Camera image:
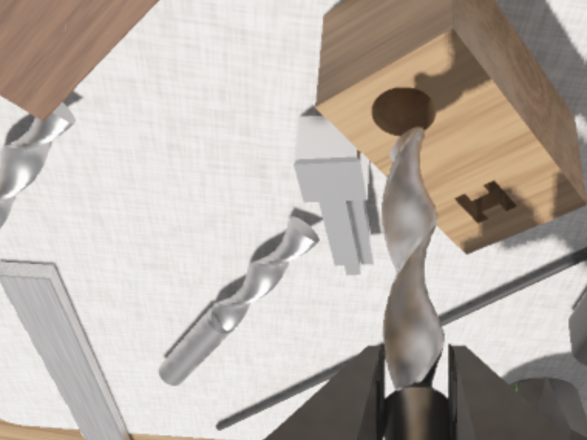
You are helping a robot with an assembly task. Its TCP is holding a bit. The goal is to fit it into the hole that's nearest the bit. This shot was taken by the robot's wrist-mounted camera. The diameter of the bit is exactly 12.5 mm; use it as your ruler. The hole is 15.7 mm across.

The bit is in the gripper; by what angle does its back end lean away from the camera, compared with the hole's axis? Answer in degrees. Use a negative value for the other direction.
0

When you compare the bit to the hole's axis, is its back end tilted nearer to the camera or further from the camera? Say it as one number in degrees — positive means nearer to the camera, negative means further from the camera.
0

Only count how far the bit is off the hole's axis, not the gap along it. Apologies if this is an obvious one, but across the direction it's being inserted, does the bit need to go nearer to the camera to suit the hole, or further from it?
further

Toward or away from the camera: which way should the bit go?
Away from the camera

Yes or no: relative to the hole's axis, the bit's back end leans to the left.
no
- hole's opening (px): (403, 112)
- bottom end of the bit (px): (407, 144)
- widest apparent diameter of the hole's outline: 65 px
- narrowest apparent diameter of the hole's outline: 50 px
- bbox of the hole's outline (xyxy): [371, 86, 436, 136]
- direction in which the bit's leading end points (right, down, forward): [-0.03, -0.86, 0.51]
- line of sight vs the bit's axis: 45°
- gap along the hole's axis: 12 mm
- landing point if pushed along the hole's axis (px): (407, 108)
